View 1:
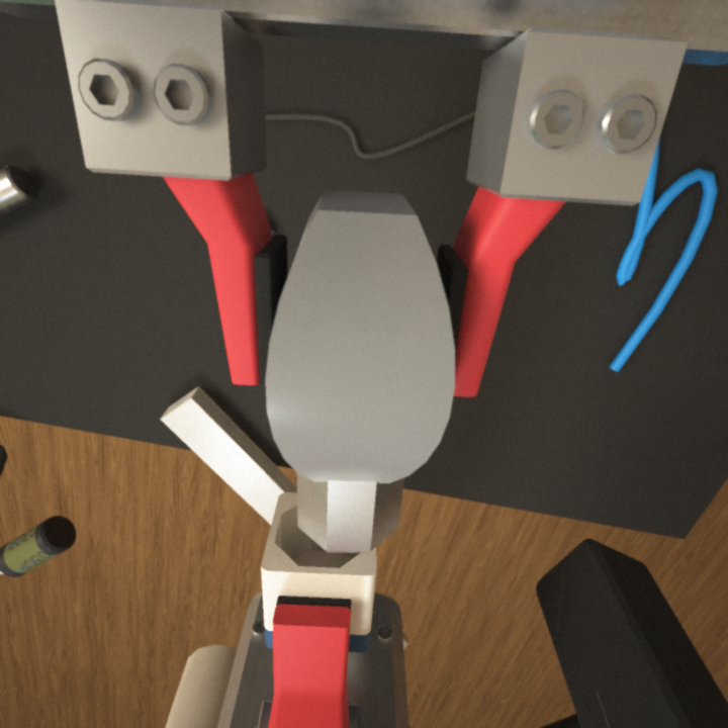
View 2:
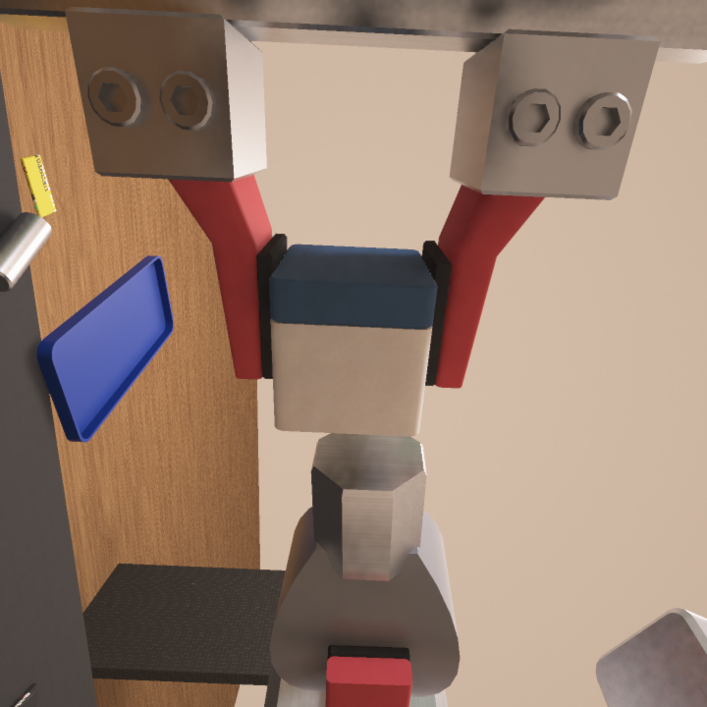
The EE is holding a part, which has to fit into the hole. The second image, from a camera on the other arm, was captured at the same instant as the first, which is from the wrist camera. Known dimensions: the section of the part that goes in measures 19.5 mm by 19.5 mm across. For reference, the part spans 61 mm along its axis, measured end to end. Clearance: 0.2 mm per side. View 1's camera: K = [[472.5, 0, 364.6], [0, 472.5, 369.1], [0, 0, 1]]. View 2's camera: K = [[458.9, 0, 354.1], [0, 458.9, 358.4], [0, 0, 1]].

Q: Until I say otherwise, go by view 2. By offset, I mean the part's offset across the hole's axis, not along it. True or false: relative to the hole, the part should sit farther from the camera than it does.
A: True
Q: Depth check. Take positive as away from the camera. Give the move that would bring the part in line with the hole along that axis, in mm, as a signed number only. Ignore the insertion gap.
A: +5
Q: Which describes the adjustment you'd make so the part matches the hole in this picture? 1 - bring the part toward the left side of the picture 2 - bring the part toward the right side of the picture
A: 1
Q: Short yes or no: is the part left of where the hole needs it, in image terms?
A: No
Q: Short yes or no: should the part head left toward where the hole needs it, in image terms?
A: Yes
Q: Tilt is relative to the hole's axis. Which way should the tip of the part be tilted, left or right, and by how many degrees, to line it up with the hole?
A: Right, 2.3 degrees
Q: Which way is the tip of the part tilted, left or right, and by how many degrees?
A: Left, 2.3 degrees
